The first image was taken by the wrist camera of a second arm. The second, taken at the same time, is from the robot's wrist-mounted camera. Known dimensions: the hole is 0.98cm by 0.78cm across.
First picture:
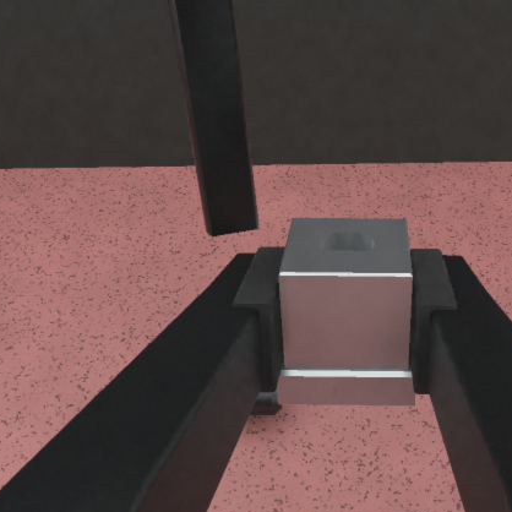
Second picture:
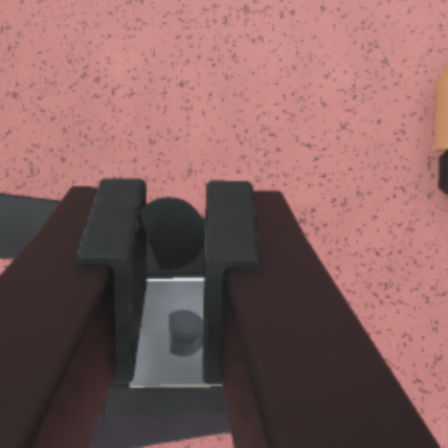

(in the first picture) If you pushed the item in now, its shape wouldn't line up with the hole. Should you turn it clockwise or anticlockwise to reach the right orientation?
Turn it clockwise.
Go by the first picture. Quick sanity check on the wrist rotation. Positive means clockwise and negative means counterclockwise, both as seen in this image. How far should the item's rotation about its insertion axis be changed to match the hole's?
19°
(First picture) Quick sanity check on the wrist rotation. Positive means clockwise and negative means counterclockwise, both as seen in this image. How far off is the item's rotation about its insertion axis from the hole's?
-19°
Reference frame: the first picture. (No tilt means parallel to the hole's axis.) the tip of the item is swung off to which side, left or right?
right
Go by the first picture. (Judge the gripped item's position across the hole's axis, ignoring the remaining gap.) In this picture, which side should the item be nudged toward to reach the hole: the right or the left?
It should be nudged toward the right.
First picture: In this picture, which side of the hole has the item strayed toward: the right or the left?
It has strayed toward the left.
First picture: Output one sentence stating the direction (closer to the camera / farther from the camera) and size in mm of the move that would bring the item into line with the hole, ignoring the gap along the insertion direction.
Move it 3 mm closer to the camera.
